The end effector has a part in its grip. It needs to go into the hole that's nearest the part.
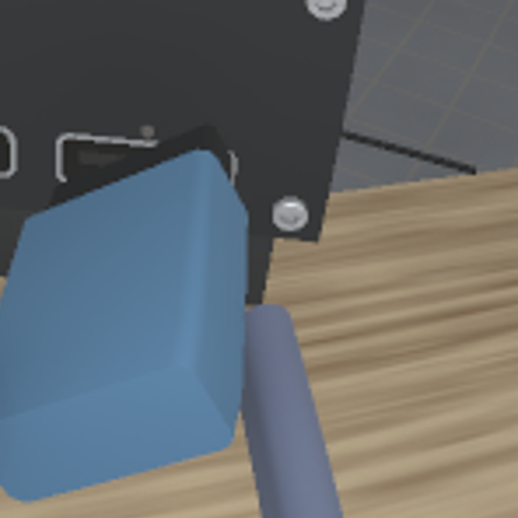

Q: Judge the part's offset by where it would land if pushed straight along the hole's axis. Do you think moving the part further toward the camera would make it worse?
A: Yes
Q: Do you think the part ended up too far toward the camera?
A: Yes
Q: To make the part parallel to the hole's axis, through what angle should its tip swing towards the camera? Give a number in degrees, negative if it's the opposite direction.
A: 3
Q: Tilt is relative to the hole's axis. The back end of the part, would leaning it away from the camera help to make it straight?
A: Yes
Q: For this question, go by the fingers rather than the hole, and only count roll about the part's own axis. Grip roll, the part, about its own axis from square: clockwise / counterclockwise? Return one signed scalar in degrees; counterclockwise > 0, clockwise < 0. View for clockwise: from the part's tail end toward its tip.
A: 31
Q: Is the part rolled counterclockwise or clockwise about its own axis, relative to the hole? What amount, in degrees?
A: 32° counterclockwise
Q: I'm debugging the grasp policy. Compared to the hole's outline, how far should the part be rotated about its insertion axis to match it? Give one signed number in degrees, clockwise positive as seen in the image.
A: 32°
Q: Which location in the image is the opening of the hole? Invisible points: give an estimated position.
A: (145, 167)
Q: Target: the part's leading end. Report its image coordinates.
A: (141, 176)
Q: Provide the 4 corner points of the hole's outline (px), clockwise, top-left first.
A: (61, 137), (232, 155), (226, 196), (60, 179)
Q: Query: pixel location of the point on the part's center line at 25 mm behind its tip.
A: (122, 287)
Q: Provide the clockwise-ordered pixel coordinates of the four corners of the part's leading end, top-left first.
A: (49, 187), (212, 120), (236, 164), (76, 227)
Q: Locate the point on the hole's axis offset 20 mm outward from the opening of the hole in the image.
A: (131, 250)
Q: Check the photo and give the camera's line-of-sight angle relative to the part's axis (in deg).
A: 33
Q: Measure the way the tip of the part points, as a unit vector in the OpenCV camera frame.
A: [0.19, -0.59, 0.78]
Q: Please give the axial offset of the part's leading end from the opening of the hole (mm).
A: 13
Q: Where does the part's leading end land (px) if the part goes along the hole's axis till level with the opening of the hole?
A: (149, 126)
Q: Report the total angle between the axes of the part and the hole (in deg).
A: 3
